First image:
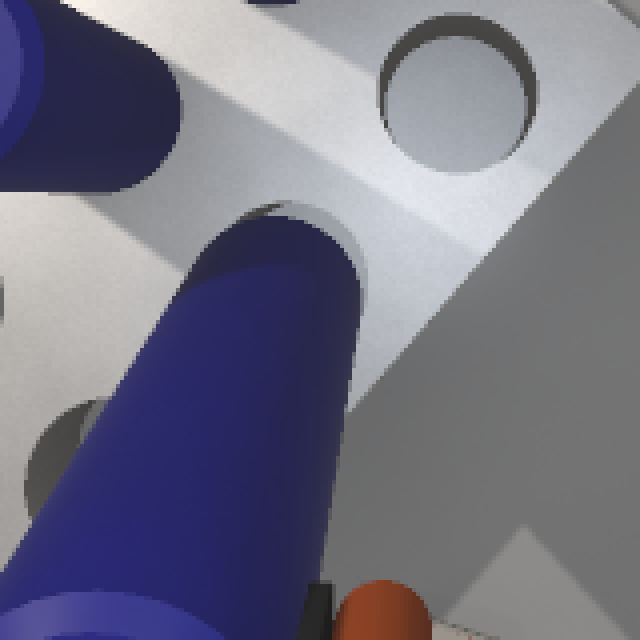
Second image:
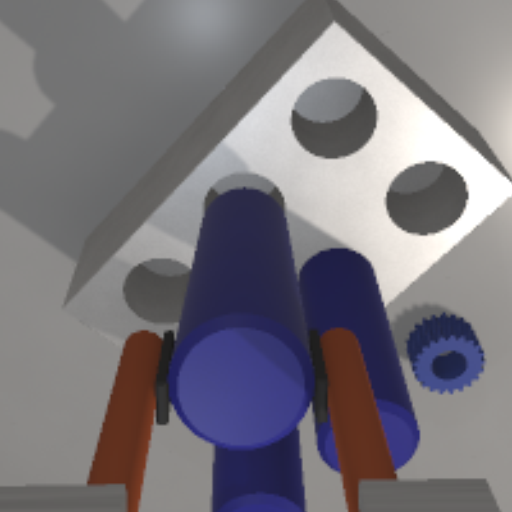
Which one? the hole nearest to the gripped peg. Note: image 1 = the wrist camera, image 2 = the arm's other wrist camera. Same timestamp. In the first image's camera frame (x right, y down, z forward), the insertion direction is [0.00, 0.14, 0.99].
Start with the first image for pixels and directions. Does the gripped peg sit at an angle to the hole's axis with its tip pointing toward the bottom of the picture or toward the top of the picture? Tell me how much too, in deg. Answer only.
up, 14 degrees
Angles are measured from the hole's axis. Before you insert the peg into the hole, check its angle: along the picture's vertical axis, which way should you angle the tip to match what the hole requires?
Down
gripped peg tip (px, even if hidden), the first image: (275, 298)
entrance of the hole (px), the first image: (286, 284)
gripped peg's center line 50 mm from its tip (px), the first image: (226, 428)
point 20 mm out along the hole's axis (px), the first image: (271, 292)
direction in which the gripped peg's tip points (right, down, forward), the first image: [-0.01, -0.10, 1.00]
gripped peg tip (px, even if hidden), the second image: (244, 228)
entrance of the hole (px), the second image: (244, 209)
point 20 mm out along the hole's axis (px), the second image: (244, 238)
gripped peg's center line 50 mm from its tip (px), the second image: (243, 278)
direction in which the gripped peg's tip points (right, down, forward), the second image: [-0.01, -0.20, 0.98]
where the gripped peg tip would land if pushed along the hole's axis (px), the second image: (244, 206)
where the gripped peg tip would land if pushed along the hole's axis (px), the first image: (286, 291)
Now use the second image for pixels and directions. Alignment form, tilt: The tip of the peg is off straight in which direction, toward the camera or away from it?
The tip is off straight by 14° away from the camera.
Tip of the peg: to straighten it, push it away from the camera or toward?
Toward
